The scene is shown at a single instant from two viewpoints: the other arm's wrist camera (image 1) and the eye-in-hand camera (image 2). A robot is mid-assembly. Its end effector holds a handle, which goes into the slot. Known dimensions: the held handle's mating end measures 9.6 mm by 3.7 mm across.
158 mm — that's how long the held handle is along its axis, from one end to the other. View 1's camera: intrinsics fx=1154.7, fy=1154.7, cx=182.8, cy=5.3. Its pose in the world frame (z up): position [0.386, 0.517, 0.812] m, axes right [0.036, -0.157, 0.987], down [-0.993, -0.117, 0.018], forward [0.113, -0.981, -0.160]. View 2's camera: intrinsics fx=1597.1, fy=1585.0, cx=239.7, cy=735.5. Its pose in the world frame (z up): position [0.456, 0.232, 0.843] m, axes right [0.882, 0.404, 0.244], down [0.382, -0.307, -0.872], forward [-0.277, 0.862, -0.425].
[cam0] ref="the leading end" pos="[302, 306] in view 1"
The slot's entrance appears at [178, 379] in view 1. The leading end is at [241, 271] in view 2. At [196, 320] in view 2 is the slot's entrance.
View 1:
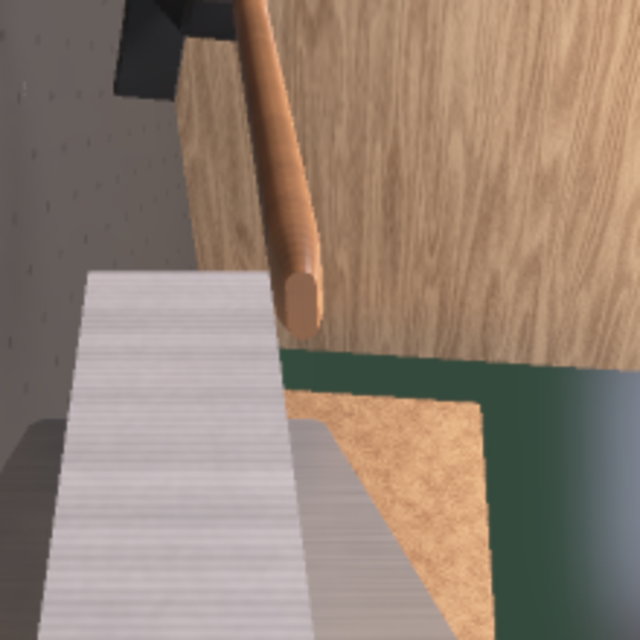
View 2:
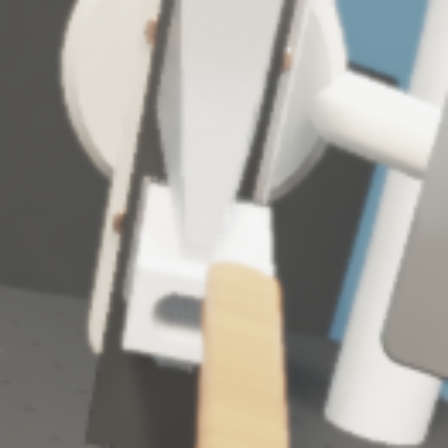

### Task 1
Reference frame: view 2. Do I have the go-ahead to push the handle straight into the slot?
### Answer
No. Roll the handle 5° counterclockwise, as seen from its tail end. Move the handle 5.8 mm left and 7.9 mm to the far side. Then guide it straight in.
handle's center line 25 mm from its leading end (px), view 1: [273, 145]
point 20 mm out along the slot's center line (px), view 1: [179, 230]
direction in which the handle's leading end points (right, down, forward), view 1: [0.01, 0.35, -0.94]
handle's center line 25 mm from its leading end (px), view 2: [242, 344]
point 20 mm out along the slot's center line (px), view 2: [193, 378]
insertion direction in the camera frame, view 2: [0.00, -0.58, 0.82]
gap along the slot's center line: 2.7 mm
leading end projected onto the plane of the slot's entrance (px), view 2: [241, 264]
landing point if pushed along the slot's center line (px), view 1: [306, 328]
